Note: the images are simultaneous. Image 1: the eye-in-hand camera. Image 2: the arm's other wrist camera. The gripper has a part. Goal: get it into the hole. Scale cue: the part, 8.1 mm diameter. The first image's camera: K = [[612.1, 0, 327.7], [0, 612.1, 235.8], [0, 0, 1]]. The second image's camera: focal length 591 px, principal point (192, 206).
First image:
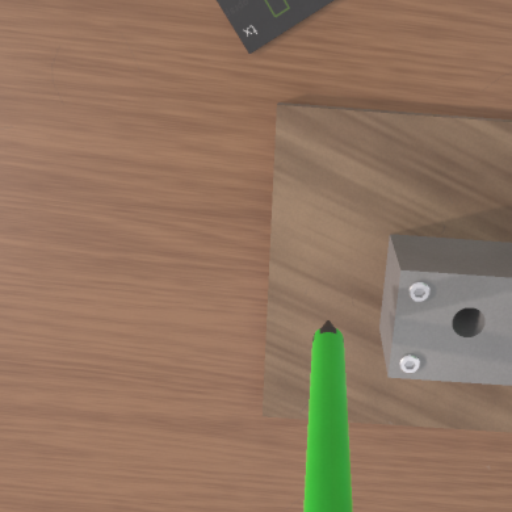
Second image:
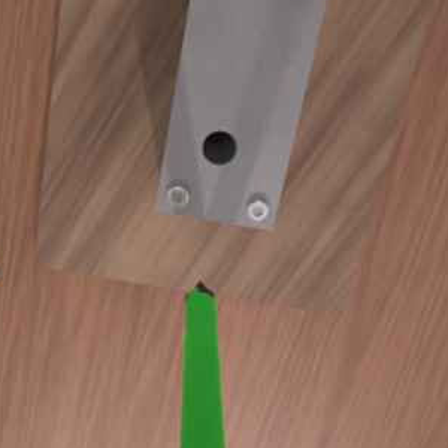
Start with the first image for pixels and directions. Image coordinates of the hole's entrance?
(468, 322)
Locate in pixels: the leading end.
(328, 321)
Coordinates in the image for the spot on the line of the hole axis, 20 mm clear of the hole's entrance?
(486, 358)
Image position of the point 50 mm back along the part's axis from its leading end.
(328, 431)
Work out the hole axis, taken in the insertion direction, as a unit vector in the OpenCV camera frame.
[0.00, -0.31, 0.95]
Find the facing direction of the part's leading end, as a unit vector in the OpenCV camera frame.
[0.00, -0.31, 0.95]
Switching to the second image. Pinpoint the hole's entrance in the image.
(219, 148)
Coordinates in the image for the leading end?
(200, 282)
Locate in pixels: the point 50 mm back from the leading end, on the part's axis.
(201, 388)
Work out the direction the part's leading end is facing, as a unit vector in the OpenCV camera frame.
[0.01, -0.31, 0.95]
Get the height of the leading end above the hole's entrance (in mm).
1 mm
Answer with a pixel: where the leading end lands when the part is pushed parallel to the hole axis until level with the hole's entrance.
(200, 280)
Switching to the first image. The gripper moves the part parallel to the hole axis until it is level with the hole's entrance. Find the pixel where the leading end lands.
(328, 319)
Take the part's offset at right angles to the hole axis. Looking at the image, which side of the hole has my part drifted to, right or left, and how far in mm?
Left, 38 mm
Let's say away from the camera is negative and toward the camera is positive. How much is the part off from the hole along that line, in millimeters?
+11 mm
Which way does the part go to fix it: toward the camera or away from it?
Away from the camera, 11 mm.
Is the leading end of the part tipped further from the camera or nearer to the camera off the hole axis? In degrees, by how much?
0°
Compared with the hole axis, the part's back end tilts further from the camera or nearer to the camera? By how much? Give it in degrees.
0°
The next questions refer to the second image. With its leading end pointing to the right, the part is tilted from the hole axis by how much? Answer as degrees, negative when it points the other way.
0
